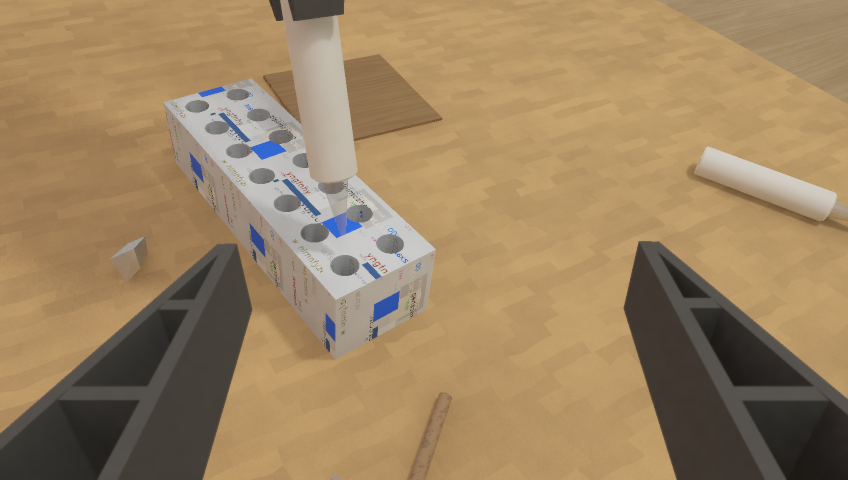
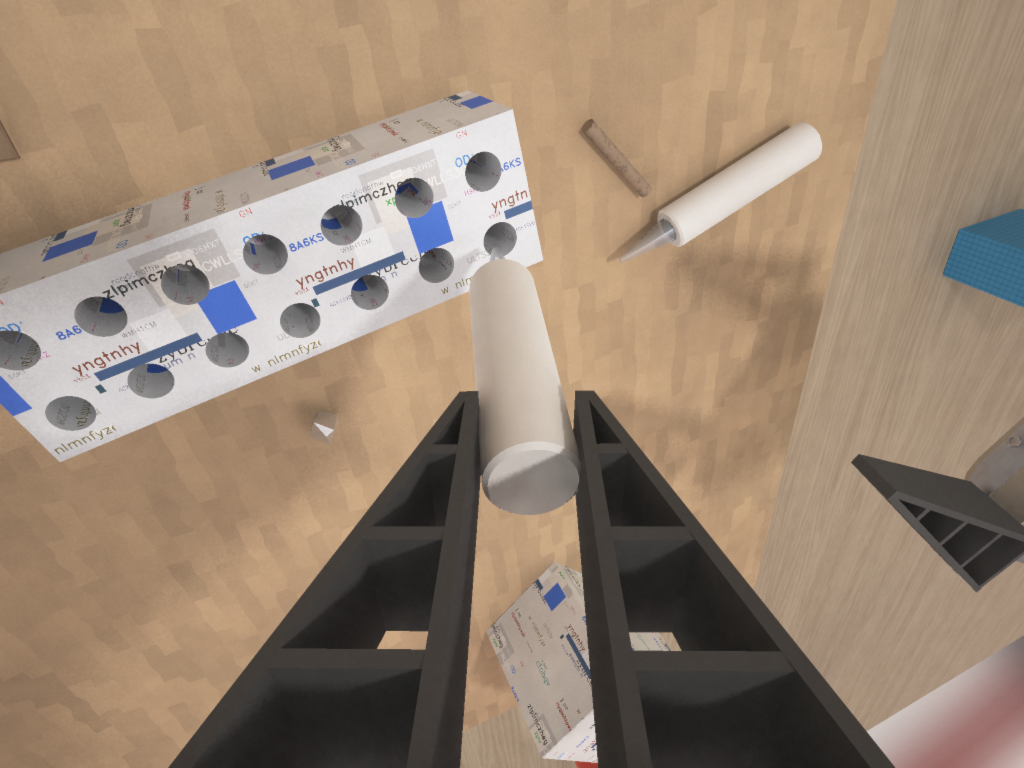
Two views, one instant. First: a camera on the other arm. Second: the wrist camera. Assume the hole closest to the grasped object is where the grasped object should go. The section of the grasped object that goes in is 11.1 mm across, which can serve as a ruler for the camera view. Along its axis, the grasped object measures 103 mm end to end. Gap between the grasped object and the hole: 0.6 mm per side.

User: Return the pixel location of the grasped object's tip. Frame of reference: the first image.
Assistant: (343, 234)
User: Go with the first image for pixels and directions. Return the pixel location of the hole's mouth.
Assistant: (344, 265)
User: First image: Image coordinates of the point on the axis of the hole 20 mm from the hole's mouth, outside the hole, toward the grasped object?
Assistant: (345, 230)
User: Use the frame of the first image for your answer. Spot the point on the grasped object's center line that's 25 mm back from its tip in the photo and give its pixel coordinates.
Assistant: (334, 177)
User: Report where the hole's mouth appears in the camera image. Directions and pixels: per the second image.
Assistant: (500, 239)
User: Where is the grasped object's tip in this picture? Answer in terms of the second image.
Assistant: (495, 250)
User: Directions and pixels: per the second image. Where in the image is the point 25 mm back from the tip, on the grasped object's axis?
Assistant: (501, 286)
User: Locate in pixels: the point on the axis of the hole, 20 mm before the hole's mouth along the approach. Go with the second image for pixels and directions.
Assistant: (524, 261)
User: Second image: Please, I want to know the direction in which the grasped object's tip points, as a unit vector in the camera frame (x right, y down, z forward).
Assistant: [-0.09, -0.59, 0.80]
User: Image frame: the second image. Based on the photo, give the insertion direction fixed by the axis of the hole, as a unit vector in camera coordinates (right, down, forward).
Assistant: [-0.40, -0.52, 0.76]
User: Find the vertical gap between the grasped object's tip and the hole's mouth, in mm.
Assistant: 11.6 mm
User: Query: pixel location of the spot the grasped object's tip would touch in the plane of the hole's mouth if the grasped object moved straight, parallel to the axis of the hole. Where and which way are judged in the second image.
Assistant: (482, 238)
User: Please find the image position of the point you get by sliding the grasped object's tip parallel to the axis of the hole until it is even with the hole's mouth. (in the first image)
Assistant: (342, 254)
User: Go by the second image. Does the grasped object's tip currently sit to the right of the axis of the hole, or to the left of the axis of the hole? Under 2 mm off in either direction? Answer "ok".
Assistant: Left
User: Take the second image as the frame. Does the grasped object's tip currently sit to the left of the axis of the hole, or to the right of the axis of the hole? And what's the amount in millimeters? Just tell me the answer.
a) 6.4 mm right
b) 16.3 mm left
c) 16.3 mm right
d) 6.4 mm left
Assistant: d
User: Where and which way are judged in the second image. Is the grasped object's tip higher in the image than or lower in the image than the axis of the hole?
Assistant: Higher
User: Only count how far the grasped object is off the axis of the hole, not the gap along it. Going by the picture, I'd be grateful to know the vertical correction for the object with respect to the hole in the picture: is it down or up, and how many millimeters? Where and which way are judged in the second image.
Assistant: Down, 1.5 mm
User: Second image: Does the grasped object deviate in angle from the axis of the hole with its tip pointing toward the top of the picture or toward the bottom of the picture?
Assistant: Up
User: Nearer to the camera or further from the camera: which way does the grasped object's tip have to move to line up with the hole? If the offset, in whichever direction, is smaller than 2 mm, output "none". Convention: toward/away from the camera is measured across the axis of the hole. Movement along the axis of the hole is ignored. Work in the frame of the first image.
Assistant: Nearer
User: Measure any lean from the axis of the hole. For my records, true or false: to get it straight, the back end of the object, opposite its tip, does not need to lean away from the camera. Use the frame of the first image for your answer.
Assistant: True
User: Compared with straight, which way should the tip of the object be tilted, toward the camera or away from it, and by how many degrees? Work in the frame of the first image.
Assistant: Away from the camera, 17°
